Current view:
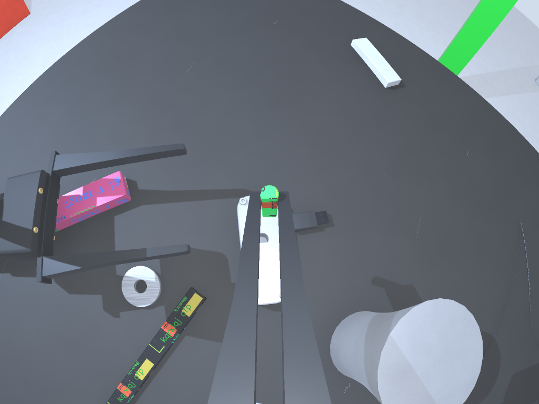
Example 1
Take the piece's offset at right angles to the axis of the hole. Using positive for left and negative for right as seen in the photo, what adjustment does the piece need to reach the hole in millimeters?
-2 mm
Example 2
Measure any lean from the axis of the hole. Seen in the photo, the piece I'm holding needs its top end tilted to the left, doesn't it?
No
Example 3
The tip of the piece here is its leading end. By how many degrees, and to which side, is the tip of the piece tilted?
6° to the right
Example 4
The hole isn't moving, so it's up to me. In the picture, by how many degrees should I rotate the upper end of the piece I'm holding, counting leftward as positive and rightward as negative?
-6°
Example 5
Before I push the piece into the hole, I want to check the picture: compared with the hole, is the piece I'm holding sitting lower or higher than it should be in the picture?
lower
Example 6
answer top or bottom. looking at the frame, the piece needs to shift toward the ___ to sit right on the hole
top
